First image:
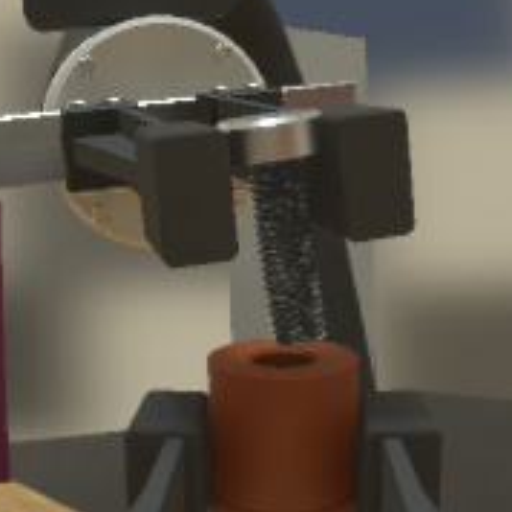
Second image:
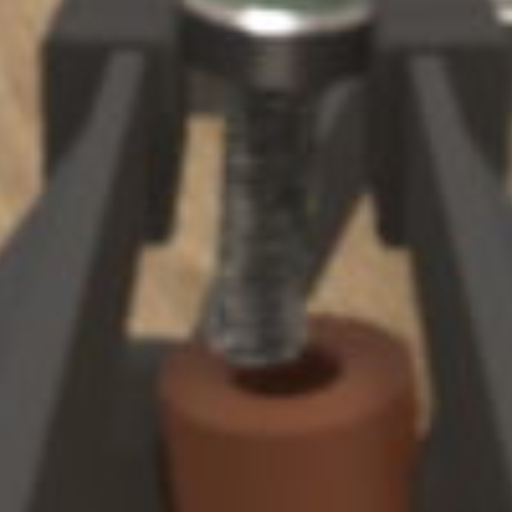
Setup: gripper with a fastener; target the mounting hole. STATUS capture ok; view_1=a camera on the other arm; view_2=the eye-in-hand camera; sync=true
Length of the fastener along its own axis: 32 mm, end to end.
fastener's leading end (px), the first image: [299, 339]
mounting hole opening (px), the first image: [283, 357]
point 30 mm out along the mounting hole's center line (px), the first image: [283, 147]
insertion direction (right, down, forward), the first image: [0.00, 1.00, 0.04]
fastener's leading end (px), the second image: [256, 344]
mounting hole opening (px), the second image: [287, 369]
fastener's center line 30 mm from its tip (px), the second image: [277, 15]
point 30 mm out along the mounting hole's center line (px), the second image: [254, 43]
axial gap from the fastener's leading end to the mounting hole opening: 3 mm
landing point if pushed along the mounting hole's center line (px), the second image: [259, 370]
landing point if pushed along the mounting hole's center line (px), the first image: [299, 356]

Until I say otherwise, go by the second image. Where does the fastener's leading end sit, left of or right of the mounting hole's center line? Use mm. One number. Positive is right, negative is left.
-2

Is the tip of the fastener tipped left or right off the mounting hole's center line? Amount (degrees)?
left, 8°

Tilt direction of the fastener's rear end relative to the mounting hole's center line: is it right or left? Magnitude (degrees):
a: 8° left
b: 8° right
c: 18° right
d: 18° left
b
